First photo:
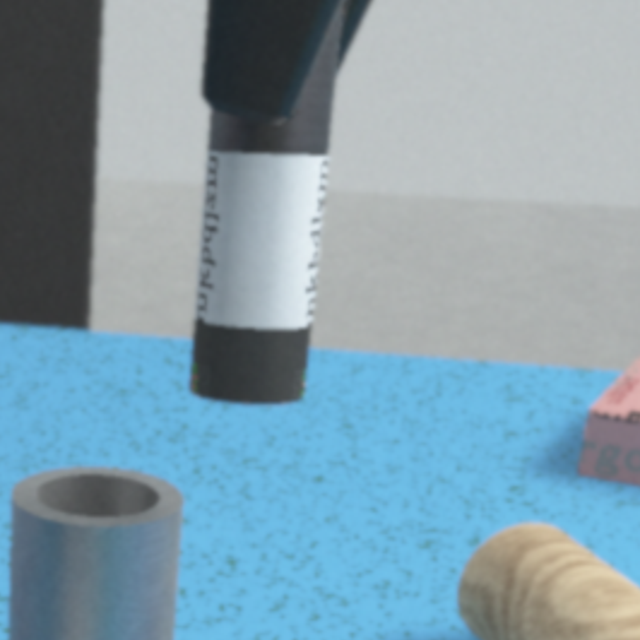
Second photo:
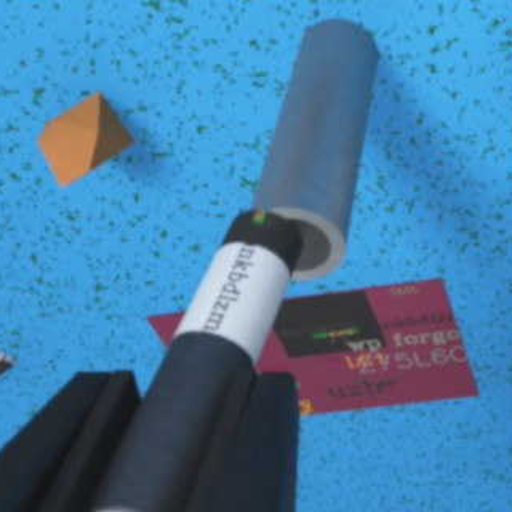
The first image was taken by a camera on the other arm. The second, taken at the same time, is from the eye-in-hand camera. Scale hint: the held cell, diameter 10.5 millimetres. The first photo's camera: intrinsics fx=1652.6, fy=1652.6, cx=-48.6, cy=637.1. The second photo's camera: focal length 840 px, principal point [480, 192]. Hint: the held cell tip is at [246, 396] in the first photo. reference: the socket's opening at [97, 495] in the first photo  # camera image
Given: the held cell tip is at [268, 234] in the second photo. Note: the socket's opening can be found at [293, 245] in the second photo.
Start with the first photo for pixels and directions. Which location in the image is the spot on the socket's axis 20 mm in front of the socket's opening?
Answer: [106, 291]

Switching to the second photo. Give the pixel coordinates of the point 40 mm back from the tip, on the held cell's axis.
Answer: [148, 498]

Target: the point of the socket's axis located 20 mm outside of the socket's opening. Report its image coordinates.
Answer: [271, 343]

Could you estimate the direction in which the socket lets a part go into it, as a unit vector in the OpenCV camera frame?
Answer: [0.00, -0.66, 0.75]

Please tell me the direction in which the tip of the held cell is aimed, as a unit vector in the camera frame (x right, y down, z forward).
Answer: [0.14, -0.67, 0.73]

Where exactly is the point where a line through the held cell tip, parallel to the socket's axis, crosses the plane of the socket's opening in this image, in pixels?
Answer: [282, 181]

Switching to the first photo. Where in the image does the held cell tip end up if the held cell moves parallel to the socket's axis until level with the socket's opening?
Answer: [235, 514]

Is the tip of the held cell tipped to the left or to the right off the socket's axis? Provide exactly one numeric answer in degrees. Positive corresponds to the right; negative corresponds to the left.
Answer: 0

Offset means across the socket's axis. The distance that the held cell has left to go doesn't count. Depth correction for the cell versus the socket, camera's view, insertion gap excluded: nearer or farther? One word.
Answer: farther

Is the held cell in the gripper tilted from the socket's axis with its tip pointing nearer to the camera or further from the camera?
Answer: Nearer

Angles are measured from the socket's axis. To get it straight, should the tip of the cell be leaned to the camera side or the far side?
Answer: Lean it 8° to the far side.
